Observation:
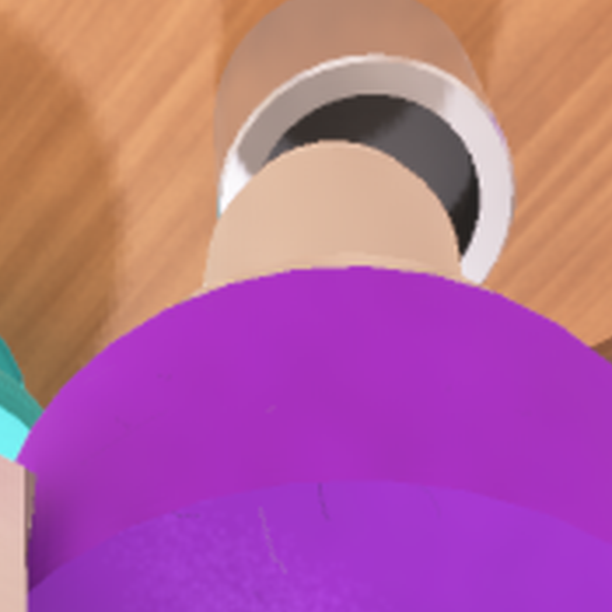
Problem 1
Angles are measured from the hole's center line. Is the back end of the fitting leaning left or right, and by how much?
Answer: Left, 3°
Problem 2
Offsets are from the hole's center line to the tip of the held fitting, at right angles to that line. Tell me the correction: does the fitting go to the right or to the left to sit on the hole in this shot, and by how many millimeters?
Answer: To the right, 3.3 millimeters
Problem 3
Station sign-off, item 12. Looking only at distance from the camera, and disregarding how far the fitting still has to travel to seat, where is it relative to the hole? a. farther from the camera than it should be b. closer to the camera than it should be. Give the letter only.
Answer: b
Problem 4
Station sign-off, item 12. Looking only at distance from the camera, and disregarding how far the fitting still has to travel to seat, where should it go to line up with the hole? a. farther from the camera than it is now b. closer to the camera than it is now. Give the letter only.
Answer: a
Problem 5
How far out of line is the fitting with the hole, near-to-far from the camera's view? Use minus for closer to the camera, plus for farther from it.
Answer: -1.9 mm
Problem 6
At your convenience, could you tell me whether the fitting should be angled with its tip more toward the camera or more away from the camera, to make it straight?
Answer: Toward
